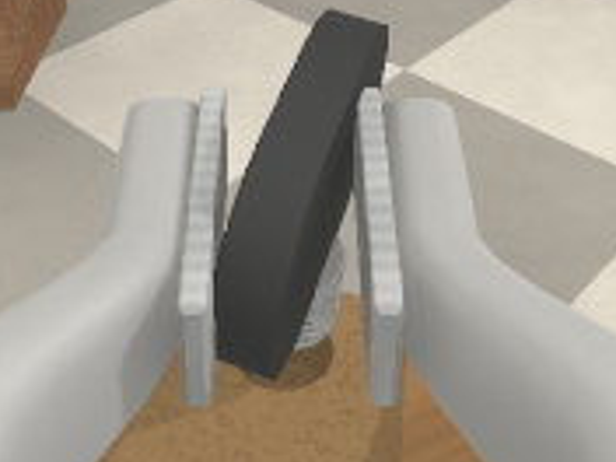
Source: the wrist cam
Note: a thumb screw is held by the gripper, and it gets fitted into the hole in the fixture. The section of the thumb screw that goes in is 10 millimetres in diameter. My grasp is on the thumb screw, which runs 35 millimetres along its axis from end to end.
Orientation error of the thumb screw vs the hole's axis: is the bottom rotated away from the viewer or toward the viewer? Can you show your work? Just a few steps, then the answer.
If it were straight, the thumb screw would be seen about 47° from end-on
It's seen about 31° from end-on
Its tail end leans 47 - 31 = 16° toward the viewer, so its bottom points away from the viewer
Answer: away
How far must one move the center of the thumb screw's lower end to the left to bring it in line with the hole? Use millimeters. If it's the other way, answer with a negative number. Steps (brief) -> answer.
Bottom at [291, 307], hole at [283, 350]
Gap along the axis ≈ 7.2 mm
Pushed straight in, it lands at [292, 359]
Its miss has a component of 8.8 px to the right
Scale that way ≈ 9.05 px/mm
Offset = 8.8 / 9.05 = 1.0 mm
Answer: 1.0
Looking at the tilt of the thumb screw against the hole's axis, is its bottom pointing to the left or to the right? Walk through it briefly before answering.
Bottom at [291, 307]
30 mm back along its center line: [311, 127]
If it were straight, that would be at [291, 66]
The difference has a component of 18.9 px to the right
At about 10.6 px/mm, that's 18.9 / 10.6 = 1.8 mm
Its tail end leans asin(1.8 / 30) = 3° that way, so its bottom points to the left
Answer: left
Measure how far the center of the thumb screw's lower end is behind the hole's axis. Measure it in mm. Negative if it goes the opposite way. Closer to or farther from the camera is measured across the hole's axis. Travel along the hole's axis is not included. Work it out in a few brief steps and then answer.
Bottom at [291, 307], hole at [283, 350]
Gap along the axis ≈ 7.2 mm
Pushed straight in, it lands at [292, 359]
Its miss has a component of 9.3 px toward the viewer
Scale that way ≈ 7.05 px/mm
Offset = 9.3 / 7.05 = 1.3 mm
Answer: -1.3
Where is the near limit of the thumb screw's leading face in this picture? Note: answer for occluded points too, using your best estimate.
[291, 350]
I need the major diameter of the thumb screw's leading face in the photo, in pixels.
89 px
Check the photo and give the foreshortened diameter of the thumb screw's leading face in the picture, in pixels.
82 px
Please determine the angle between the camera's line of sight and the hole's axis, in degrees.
45 deg
